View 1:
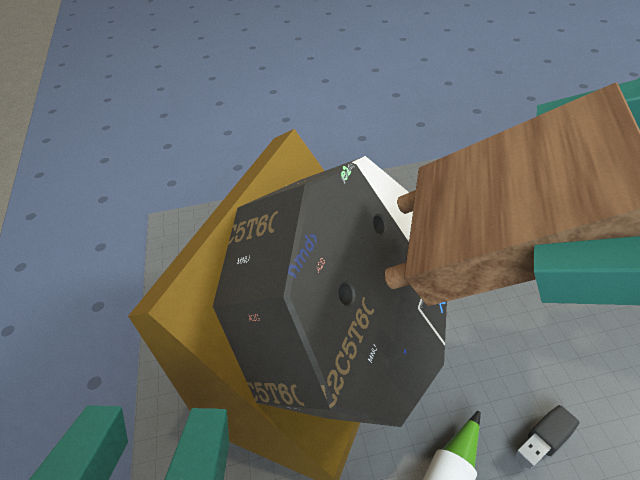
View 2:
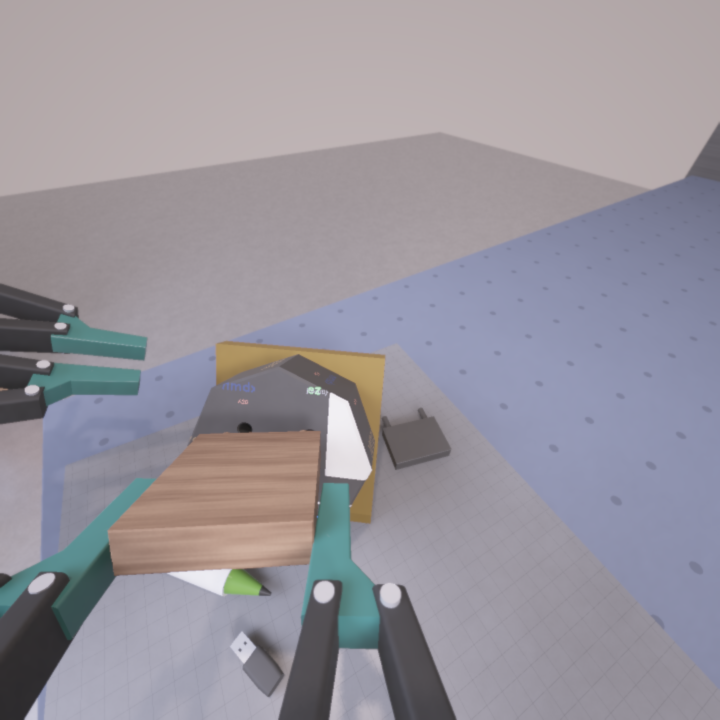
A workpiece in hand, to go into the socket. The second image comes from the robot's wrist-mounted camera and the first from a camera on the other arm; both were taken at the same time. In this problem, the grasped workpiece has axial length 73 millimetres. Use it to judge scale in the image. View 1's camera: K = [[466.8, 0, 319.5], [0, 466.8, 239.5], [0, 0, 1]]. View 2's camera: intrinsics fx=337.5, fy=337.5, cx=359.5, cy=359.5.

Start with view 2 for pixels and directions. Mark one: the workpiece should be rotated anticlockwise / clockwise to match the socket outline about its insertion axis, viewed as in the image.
clockwise
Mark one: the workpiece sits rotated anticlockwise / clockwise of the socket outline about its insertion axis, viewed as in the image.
anticlockwise
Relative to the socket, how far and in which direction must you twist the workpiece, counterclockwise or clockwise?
Twist it 4° clockwise.
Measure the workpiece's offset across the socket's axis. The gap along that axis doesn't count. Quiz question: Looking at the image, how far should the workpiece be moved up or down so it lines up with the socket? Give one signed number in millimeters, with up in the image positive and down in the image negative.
-5.2 mm
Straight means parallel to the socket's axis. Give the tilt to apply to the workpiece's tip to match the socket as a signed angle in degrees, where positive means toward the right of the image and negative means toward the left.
+10°
